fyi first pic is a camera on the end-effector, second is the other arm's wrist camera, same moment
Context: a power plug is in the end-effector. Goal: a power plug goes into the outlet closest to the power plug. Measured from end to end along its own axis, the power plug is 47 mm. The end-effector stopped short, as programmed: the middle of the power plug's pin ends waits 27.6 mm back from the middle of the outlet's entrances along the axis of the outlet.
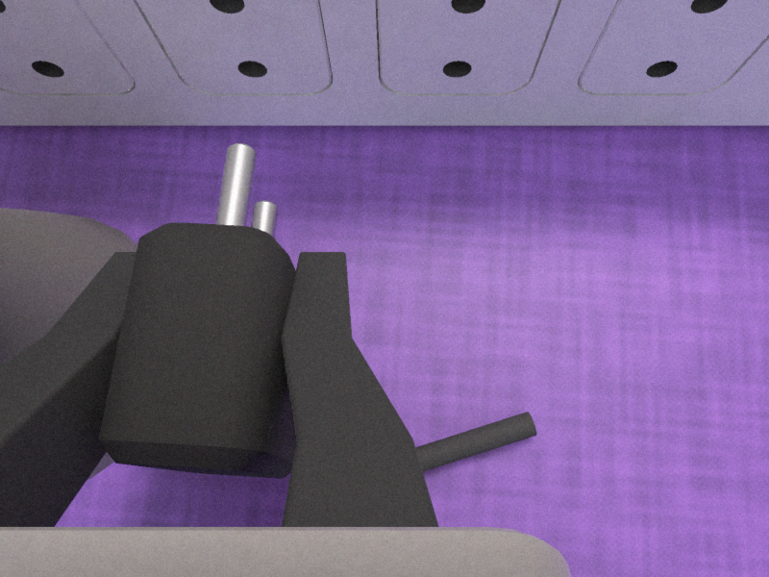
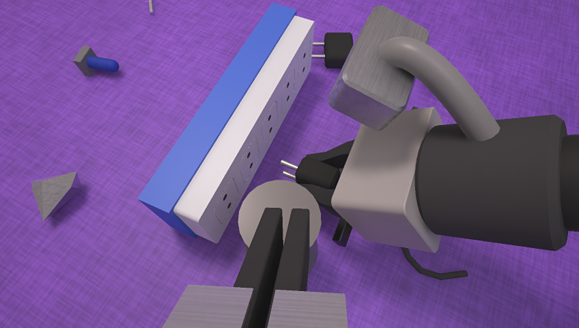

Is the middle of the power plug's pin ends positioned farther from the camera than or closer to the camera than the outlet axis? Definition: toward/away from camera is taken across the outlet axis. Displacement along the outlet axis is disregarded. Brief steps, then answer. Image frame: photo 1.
Photo 1: leading end at (255, 179), outlet at (240, 38)
Photo 2: leading end at (282, 167), outlet at (250, 160)
Let g be the gap along the axis, d the offset away from photo 1's camera, and s the offset to the right in photo 1
s ≈ 3.9 mm
In photo 1 it looks 21.4 mm out along the axis: 0.82 g + 0.57 d - 0.01 s = 21.4
In photo 2 it looks -4.5 mm across the axis (down is positive): 0.61 d - 0.8 s = -4.5
Solving: g = 27.7 mm, d = -2.3 mm
So: Closer
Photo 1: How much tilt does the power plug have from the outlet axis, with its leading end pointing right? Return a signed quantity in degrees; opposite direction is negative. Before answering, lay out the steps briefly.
Leading end at (255, 179)
30 mm back along its center line: (230, 356)
If it were straight, that would be at (245, 359)
The difference has a component of 15.4 px left
At about 6.71 px/mm, that's 15.4 / 6.71 = 2.3 mm
Its rear end leans asin(2.3 / 30) = 4° that way, so its leading end points right
So: 4
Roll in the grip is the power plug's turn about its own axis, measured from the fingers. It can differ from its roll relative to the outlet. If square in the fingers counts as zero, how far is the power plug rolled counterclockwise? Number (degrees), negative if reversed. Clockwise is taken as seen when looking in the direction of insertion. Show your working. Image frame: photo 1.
Across its leading end, its midline runs from (243, 178) to (268, 179)
Square in the fingers, that would run from (243, 178) to (268, 179)
So it's rolled about 0°
So: 0
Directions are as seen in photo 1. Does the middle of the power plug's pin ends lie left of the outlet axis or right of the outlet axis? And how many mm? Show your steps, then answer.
Leading end at (255, 179), outlet at (240, 38)
Gap along the axis ≈ 27.6 mm
Pushed straight in, it lands at (263, 34)
Its miss has a component of 22.7 px right
Scale that way ≈ 5.83 px/mm
Offset = 22.7 / 5.83 = 3.9 mm
So: Right, 3.9 mm
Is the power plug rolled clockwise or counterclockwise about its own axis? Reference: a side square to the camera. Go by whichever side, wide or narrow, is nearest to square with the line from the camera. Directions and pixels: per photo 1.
Counterclockwise
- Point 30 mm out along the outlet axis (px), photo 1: (230, 195)
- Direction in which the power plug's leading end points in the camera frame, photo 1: [0.06, -0.95, 0.31]
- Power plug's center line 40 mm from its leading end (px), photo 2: (327, 186)
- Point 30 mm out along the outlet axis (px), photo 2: (282, 173)
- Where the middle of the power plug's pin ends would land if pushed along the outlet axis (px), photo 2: (252, 155)
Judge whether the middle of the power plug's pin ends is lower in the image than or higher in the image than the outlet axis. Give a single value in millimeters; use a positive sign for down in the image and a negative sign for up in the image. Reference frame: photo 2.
-4.5
